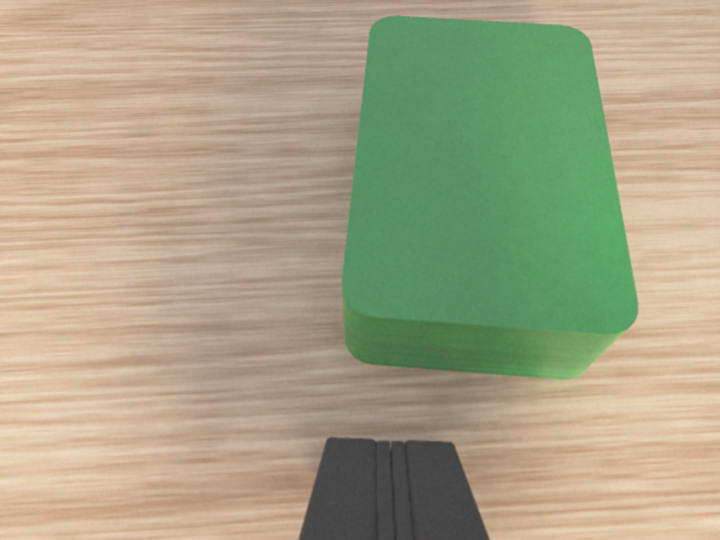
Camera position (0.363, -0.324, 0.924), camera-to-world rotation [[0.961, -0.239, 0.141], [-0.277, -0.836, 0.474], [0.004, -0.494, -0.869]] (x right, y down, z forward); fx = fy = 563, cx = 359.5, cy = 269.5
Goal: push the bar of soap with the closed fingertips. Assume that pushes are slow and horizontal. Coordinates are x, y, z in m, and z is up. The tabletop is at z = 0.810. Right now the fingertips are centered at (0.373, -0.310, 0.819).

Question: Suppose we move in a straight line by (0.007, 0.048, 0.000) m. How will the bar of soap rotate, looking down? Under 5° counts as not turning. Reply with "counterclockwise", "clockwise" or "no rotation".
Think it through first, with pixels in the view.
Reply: The push goes from (388, 485) to (354, 252).
In the view, it goes mostly up.
The center of mass is at (473, 182). Projected to the push's height, it's at (470, 192).
The push's line passes left of the center of mass.
Pushing up, left of the center of mass, turns it clockwise.
Answer: clockwise
